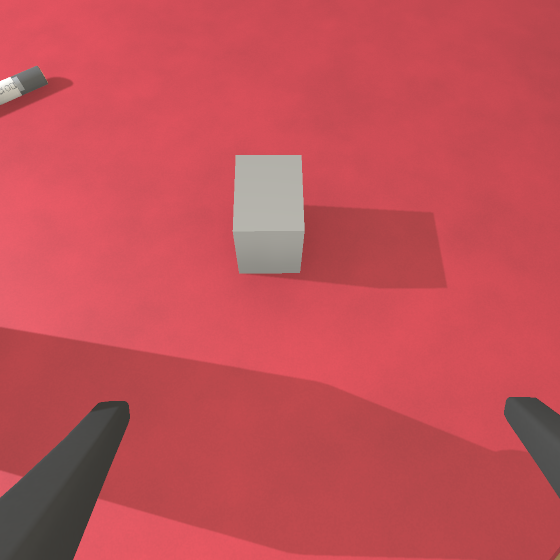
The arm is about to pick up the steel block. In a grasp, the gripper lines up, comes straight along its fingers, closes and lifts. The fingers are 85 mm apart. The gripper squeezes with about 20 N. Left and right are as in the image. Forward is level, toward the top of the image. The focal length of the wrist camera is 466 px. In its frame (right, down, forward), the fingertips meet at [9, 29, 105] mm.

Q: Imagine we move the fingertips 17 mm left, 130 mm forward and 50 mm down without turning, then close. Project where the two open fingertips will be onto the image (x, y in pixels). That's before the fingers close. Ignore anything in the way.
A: [165, 130] and [356, 130]

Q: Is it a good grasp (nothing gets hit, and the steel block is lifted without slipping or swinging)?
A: No.

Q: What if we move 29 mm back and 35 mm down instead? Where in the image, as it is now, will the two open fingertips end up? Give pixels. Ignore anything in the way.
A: [150, 546] and [469, 541]
